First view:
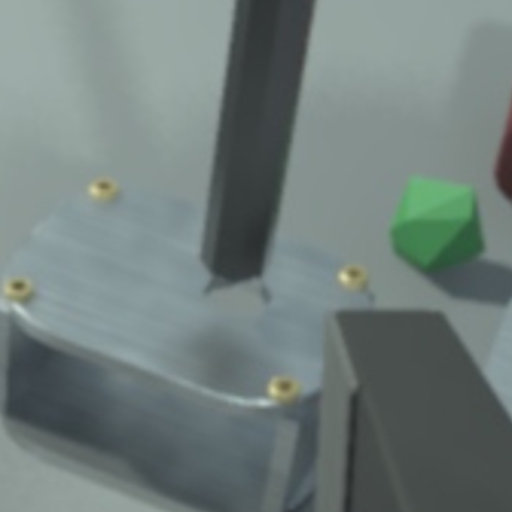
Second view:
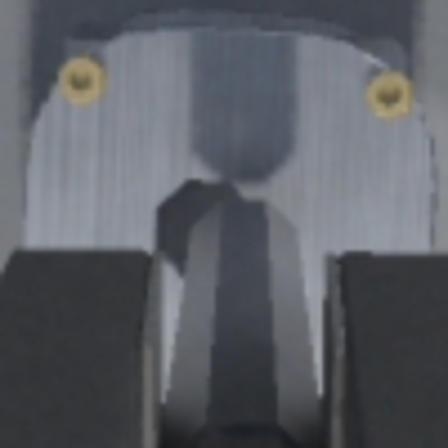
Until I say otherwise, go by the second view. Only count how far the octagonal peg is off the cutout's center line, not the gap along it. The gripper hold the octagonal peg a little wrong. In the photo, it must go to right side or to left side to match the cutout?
Left side
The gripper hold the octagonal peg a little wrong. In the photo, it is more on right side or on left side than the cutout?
Right side
